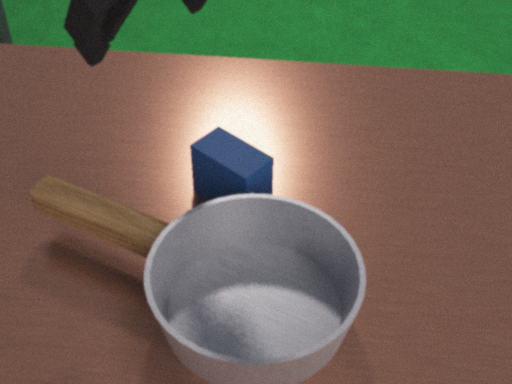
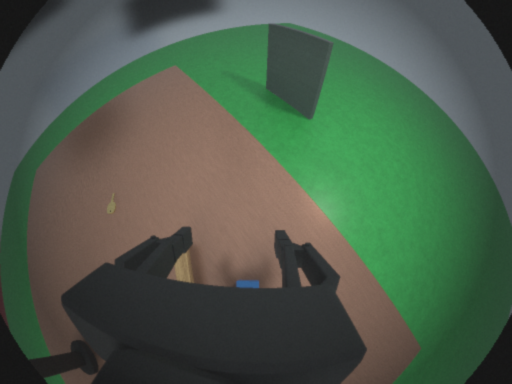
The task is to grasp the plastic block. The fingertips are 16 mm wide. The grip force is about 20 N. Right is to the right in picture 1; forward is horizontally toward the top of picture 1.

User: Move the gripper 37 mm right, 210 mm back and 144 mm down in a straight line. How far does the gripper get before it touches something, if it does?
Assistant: About 136 mm
